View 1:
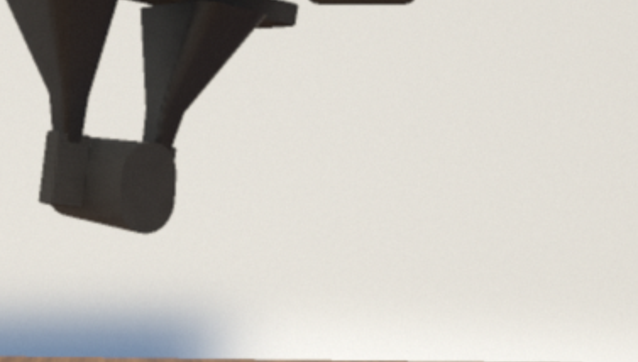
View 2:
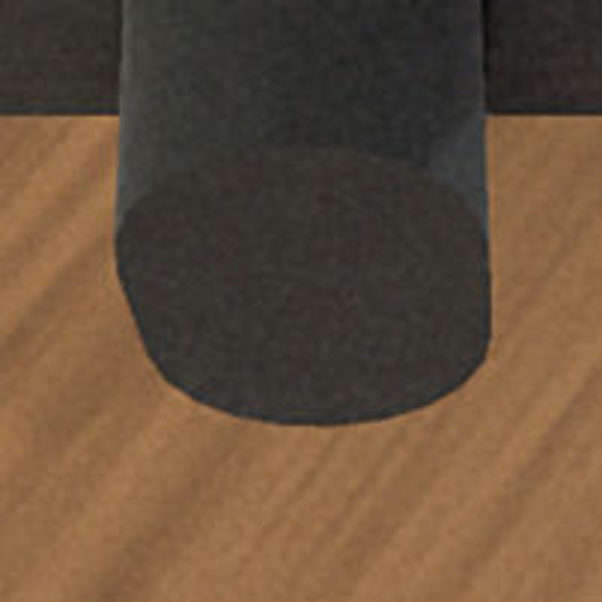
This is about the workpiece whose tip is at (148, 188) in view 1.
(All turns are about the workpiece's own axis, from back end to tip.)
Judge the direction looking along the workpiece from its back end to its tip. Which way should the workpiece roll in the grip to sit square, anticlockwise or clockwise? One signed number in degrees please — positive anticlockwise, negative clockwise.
6
